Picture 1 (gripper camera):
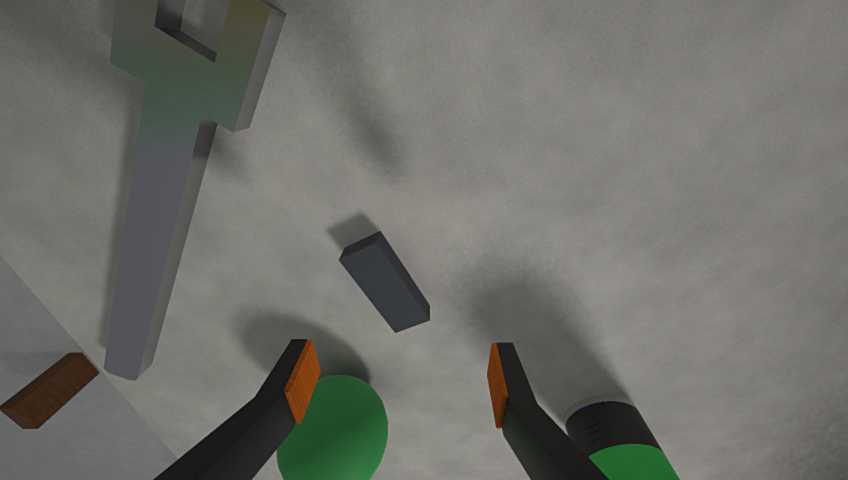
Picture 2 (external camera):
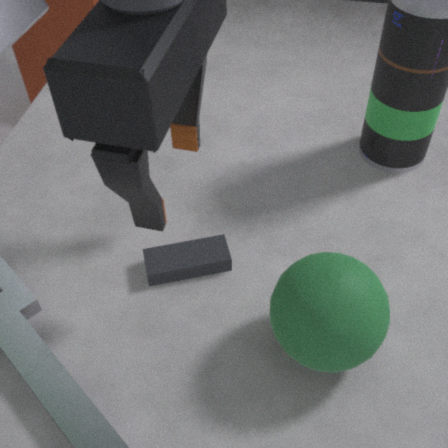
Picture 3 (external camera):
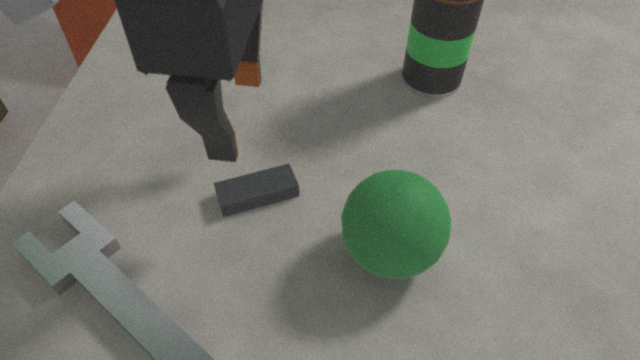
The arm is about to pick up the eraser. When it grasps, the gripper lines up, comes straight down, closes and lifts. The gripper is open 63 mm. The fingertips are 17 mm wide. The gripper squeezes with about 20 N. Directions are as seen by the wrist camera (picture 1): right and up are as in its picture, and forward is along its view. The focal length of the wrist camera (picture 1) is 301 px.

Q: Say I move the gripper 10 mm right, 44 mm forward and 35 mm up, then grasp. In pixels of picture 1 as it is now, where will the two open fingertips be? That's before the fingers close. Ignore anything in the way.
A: (367, 255) and (490, 256)

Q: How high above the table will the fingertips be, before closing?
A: 7 mm

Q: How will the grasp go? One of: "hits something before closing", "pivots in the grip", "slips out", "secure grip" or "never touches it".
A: hits something before closing
